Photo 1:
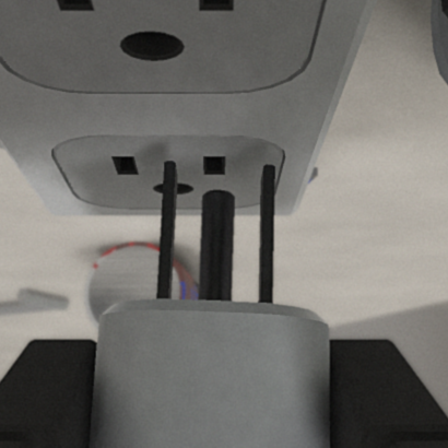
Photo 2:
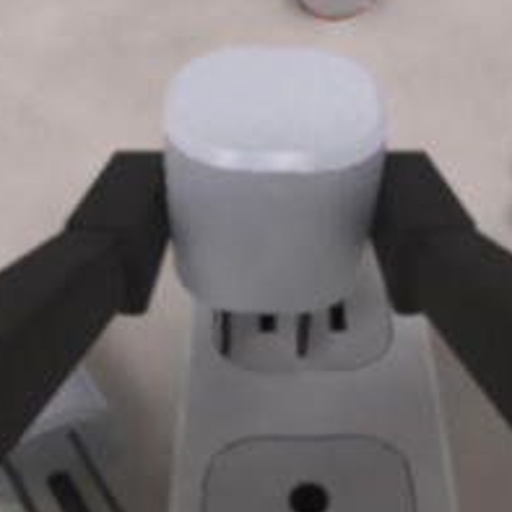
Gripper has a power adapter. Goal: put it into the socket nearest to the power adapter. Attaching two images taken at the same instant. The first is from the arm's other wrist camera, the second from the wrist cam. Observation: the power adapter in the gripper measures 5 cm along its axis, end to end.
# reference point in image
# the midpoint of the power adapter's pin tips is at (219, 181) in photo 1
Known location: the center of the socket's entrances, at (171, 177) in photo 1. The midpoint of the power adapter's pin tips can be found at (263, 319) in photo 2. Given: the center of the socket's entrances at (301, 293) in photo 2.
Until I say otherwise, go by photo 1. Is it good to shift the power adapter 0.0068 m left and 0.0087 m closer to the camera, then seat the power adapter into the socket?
Not yet. That move goes the wrong way. Tilt the power adapter's back end 2 deg right, pivoting on its tip. Move the power adapter 0.0068 m left and 0.0087 m farther from the camera. Then slide it straight in.
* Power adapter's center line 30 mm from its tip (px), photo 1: (210, 406)
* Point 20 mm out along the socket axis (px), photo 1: (169, 311)
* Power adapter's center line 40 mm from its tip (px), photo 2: (273, 151)
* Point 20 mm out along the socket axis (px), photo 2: (305, 221)
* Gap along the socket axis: 0.0034 m
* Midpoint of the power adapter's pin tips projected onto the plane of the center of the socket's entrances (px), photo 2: (263, 330)
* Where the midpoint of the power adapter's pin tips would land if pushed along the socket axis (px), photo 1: (219, 157)
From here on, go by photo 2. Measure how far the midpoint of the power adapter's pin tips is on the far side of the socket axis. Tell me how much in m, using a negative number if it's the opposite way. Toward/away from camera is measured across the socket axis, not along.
-0.0087
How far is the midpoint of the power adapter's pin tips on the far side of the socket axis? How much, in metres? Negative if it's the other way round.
-0.0087
